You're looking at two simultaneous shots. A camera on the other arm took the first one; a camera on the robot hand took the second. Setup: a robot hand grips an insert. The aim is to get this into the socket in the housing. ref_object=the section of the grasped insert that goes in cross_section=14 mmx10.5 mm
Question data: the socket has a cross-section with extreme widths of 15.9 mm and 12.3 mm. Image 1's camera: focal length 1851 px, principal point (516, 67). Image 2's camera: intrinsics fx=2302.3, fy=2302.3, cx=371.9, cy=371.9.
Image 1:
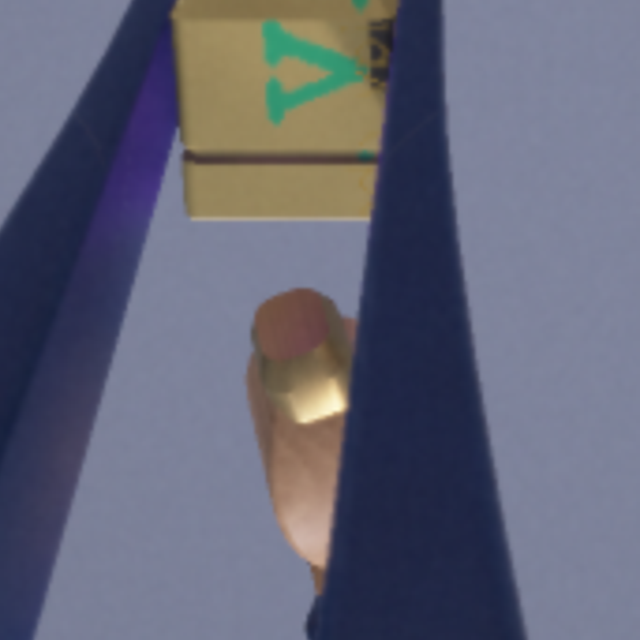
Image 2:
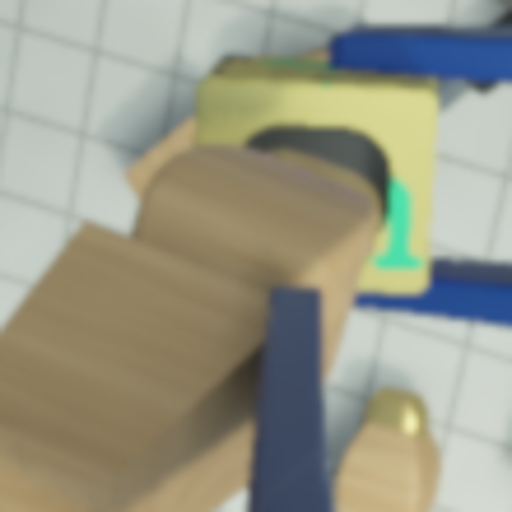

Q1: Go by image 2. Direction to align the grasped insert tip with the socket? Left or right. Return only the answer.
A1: Left
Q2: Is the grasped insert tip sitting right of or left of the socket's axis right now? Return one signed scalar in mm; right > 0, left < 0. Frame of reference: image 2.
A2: 2.2
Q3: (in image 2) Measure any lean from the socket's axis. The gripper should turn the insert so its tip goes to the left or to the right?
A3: So the tip goes to the left.
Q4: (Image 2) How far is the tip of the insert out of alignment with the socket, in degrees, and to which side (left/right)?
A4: 18.0 degrees, right
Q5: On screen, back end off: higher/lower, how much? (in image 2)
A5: Lower, 10.9°
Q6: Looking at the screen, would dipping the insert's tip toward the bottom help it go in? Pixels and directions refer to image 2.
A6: Yes
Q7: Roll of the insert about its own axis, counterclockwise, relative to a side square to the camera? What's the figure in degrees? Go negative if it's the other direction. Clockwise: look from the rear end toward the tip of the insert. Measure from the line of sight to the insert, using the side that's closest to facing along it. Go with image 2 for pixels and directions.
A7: 26.6
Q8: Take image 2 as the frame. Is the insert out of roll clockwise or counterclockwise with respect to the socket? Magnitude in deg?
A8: 14.4° clockwise
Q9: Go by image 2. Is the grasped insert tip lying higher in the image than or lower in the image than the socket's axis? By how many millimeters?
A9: 2.0 mm higher
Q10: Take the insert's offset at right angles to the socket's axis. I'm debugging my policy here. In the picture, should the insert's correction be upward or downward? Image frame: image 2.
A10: Downward
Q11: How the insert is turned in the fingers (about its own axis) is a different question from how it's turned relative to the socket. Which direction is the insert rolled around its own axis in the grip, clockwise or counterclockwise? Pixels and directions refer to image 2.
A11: Clockwise
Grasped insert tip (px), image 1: (291, 323)
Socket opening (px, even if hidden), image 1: (305, 168)
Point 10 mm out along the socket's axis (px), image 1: (308, 250)
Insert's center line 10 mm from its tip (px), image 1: (315, 381)
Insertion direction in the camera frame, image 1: [0.00, -0.93, -0.37]
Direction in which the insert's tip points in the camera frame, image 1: [-0.20, -0.76, -0.62]
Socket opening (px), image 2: (312, 187)
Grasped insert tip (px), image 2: (324, 198)
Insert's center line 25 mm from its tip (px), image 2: (228, 295)
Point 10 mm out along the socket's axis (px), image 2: (307, 203)
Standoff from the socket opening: 18.1 mm
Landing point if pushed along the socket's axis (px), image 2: (332, 169)
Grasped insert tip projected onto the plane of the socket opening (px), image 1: (283, 176)
